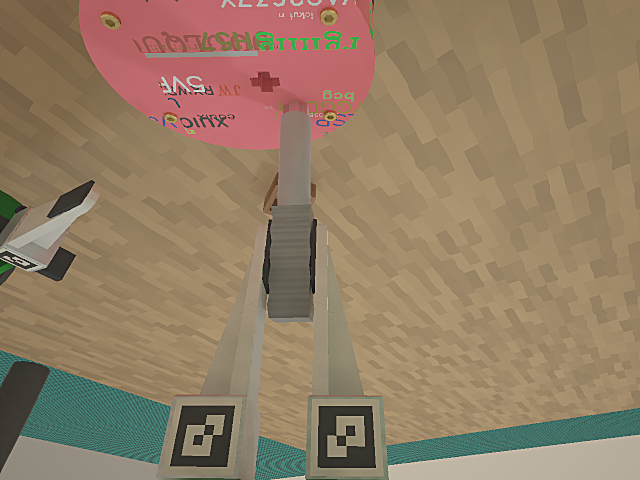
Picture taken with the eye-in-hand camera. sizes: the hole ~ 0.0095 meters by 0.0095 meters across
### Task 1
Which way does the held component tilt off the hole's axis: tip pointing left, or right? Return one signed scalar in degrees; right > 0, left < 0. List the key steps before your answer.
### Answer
Tip at (296, 106)
50 mm back along its center line: (293, 238)
If it were straight, that would be at (291, 236)
The difference has a component of 1.6 px right
At about 3.14 px/mm, that's 1.6 / 3.14 = 0.5 mm
Its back end leans asin(0.5 / 50) = 1° that way, so its tip points left
Final answer: -1

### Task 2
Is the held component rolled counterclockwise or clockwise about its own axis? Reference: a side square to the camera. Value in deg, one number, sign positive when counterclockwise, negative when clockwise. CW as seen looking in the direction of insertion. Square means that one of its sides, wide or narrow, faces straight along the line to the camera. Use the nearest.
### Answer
9

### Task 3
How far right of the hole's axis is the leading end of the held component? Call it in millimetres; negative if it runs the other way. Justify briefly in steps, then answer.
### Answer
Tip at (296, 106), hole at (265, 82)
Gap along the axis ≈ 0.2 mm
Pushed straight in, it lands at (296, 106)
Its miss has a component of 32.0 px right
Scale that way ≈ 2.91 px/mm
Offset = 32.0 / 2.91 = 11.0 mm
Final answer: 11.0

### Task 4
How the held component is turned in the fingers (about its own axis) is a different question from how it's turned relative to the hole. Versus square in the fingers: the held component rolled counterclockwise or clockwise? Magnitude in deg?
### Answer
counterclockwise, 3°

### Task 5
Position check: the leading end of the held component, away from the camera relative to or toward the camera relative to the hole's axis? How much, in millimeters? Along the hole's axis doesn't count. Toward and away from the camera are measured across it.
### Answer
away, 10.8 mm

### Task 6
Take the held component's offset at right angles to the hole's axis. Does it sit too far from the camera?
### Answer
Yes.

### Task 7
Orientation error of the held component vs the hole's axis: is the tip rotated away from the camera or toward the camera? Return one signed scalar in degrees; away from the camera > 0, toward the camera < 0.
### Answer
-1
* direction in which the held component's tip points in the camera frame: [0.00, -0.95, 0.31]
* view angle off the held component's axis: 53°
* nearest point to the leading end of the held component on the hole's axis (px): (265, 82)
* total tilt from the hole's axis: 1°
